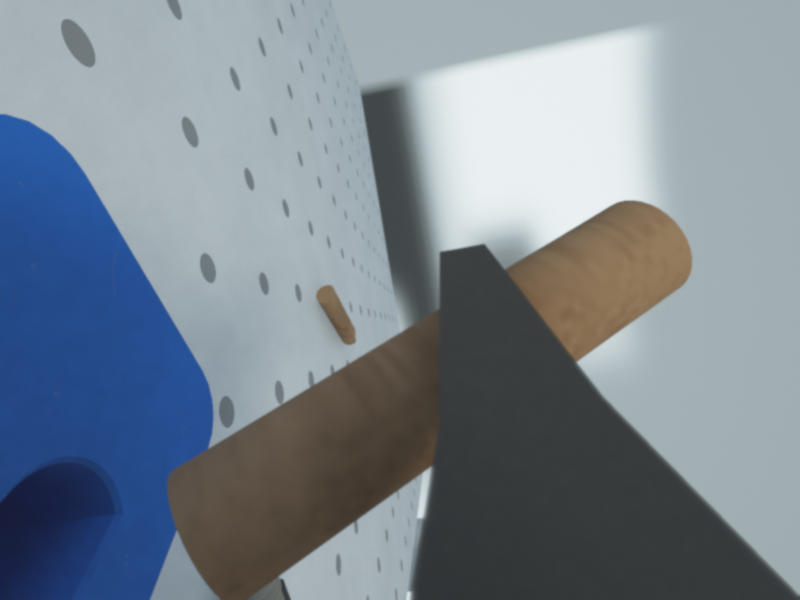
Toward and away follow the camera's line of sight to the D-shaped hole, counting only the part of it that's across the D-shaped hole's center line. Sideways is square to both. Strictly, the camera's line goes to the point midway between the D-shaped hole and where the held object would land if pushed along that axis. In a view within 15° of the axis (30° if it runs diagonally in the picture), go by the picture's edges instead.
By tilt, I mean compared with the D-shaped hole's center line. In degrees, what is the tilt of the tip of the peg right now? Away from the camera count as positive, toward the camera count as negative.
-11°
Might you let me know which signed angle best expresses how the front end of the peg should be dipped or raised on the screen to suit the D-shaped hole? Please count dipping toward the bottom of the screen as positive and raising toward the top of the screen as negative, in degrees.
-26°
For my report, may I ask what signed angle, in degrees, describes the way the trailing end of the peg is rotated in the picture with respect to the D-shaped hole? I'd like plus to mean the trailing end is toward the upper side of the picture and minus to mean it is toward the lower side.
+26°
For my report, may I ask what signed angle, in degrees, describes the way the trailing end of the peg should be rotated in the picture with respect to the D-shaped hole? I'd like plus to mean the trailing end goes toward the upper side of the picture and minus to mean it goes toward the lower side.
-26°
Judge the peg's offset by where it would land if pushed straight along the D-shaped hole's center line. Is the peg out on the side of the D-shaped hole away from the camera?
Yes
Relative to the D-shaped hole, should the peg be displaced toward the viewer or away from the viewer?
Toward the viewer
